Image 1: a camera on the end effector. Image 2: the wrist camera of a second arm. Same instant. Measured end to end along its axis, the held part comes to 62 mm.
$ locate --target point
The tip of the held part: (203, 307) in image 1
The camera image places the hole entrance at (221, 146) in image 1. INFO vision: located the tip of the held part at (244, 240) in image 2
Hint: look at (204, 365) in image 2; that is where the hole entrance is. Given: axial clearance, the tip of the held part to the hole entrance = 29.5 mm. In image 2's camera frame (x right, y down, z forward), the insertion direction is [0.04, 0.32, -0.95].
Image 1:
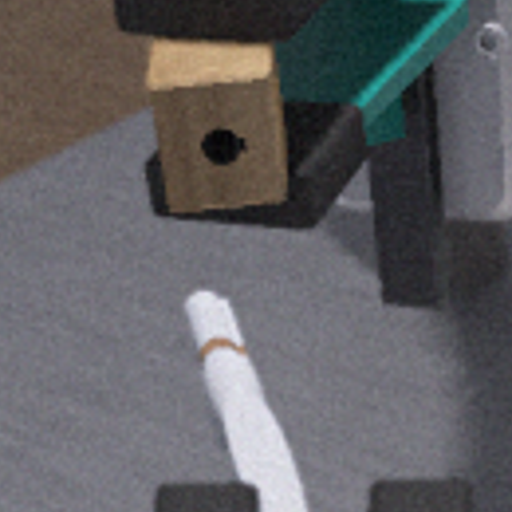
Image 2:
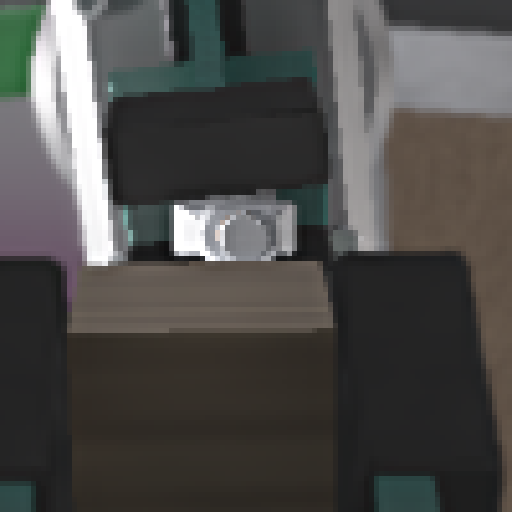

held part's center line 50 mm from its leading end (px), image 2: (231, 224)
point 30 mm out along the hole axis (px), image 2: (201, 258)
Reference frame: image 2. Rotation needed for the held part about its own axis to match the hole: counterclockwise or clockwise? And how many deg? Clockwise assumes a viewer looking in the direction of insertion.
clockwise, 1°
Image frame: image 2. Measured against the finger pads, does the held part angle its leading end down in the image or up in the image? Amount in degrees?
up, 11°
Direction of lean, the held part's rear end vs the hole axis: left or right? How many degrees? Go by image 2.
left, 1°
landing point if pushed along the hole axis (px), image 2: (255, 342)
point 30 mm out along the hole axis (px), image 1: (212, 278)
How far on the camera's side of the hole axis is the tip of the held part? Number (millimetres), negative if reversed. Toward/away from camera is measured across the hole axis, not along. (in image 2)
+1
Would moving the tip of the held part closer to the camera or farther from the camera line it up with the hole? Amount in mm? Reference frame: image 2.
farther, 1 mm
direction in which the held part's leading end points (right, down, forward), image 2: [0.05, 0.13, -0.99]
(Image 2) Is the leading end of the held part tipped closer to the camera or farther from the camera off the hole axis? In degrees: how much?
closer, 11°
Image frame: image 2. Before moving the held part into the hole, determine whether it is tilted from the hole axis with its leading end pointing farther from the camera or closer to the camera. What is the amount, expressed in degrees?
closer, 11°
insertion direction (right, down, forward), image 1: [-0.04, -0.65, 0.76]
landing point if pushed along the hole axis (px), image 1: (212, 176)
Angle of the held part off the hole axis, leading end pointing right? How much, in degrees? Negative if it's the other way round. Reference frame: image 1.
-11
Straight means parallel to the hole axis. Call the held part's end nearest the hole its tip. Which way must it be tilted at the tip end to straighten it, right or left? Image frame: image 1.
right
